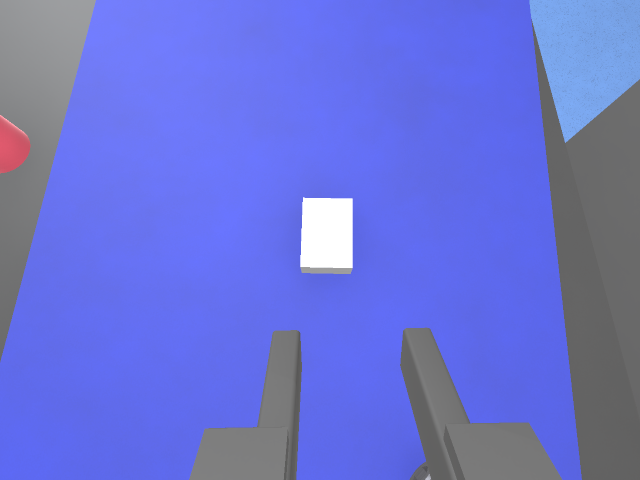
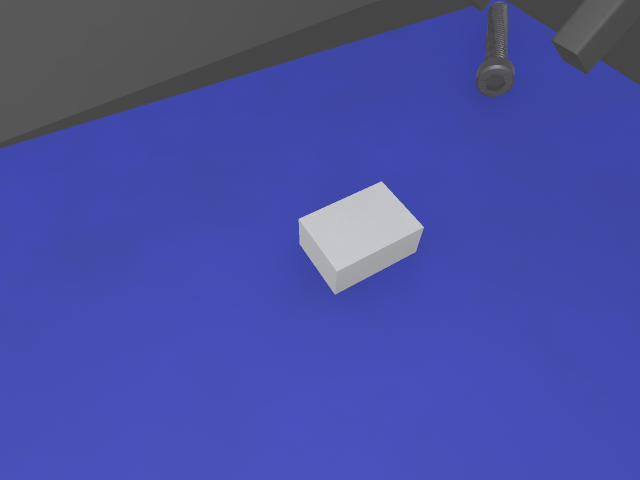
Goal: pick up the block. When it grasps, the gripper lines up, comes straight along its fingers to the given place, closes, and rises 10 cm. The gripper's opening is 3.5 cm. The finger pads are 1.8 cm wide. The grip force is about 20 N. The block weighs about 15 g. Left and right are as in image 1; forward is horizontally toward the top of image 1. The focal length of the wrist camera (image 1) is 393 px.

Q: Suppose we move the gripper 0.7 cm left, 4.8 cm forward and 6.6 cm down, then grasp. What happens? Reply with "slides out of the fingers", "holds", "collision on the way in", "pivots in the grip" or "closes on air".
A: holds

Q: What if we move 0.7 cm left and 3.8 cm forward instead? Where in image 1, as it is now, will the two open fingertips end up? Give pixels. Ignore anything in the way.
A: (284, 245) and (378, 243)

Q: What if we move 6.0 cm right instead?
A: (472, 350) and (573, 348)

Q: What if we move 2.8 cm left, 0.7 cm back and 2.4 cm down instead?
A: (234, 367) and (320, 366)

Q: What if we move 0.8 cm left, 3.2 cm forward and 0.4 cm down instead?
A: (280, 262) and (372, 260)
